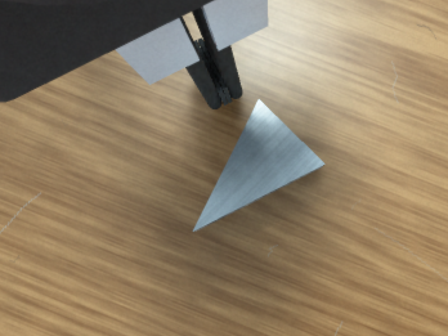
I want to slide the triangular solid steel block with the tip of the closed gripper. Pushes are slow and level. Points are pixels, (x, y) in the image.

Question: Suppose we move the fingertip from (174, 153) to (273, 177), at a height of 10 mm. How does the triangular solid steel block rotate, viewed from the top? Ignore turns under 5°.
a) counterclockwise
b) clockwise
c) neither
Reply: a
